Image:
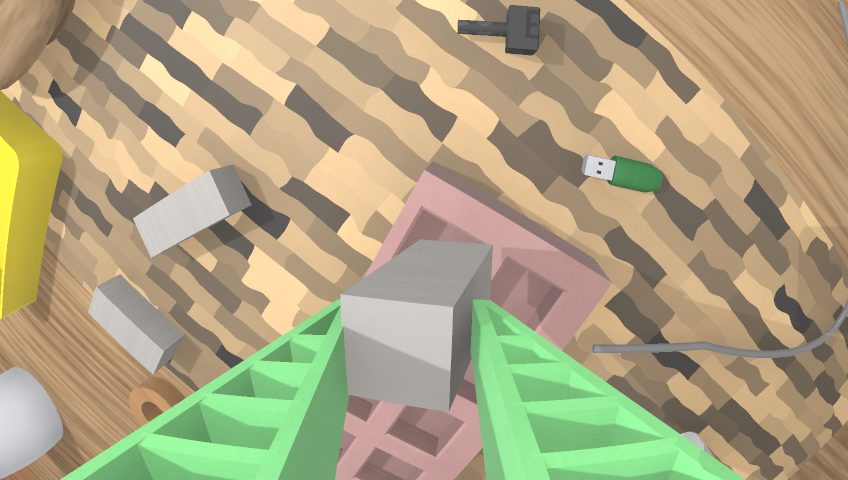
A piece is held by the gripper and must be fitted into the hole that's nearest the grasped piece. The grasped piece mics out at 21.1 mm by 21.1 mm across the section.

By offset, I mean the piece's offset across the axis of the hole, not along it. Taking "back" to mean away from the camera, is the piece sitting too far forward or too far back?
too far forward
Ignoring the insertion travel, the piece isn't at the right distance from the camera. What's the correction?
Move it farther from the camera.
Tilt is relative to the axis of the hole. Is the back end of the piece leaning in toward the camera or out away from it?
toward
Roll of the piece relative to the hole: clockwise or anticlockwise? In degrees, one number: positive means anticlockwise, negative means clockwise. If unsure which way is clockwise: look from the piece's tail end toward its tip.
29
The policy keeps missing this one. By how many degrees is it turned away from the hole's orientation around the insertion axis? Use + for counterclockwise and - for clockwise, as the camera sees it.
29°
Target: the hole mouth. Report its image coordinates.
[435, 255]
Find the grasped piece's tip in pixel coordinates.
[454, 277]
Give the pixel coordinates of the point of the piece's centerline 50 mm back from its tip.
[400, 347]
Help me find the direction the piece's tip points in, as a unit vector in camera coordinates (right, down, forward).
[0.27, -0.19, 0.94]
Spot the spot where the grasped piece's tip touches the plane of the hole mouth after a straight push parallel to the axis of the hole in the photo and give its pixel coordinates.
[460, 243]
